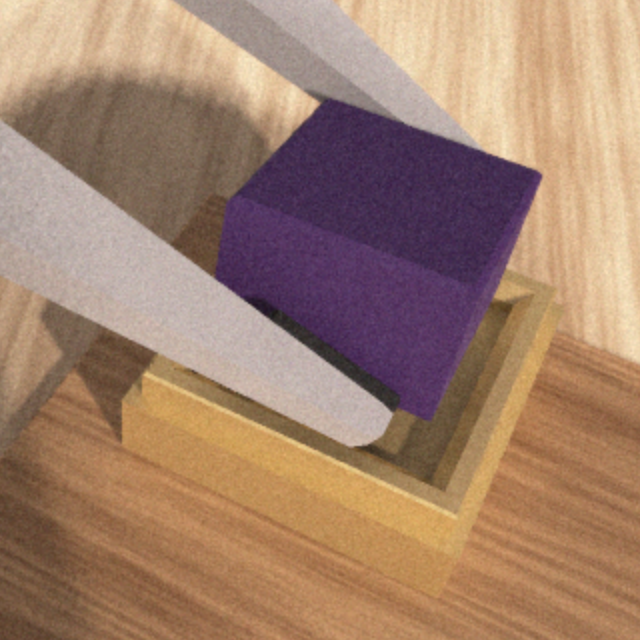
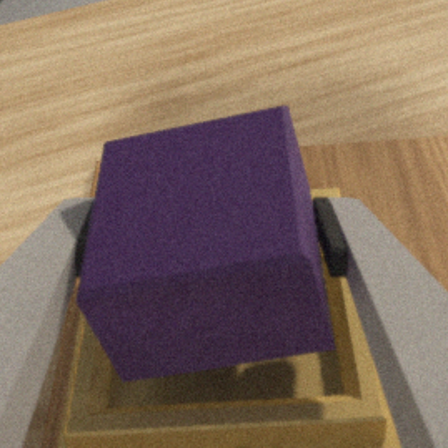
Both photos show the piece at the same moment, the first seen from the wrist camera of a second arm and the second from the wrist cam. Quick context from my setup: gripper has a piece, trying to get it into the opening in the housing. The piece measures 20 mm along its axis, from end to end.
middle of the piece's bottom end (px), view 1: (357, 312)
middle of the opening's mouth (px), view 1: (360, 328)
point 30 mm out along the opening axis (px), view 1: (407, 153)
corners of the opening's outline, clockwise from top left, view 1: (300, 209), (517, 295), (434, 472), (192, 362)
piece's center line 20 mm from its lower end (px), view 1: (394, 183)
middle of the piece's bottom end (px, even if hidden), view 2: (226, 280)
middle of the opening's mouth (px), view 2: (221, 292)
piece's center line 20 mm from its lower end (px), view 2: (191, 189)
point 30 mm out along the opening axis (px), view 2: (201, 148)
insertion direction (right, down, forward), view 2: [0.09, 0.83, 0.55]
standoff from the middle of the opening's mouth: 4 mm
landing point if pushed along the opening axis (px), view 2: (228, 296)
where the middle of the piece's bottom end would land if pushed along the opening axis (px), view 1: (352, 331)
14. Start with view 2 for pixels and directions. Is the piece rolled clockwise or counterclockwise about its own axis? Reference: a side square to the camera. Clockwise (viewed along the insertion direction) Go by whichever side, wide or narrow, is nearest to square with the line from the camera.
clockwise
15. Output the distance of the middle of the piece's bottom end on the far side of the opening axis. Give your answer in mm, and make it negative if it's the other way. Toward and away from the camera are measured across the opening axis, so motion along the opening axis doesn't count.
-1
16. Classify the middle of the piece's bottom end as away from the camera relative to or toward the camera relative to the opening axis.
toward
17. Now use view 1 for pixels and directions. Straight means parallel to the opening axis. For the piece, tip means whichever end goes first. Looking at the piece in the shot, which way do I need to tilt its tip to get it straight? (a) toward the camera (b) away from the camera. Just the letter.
b
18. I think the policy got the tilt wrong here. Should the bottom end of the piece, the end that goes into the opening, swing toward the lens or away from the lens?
away
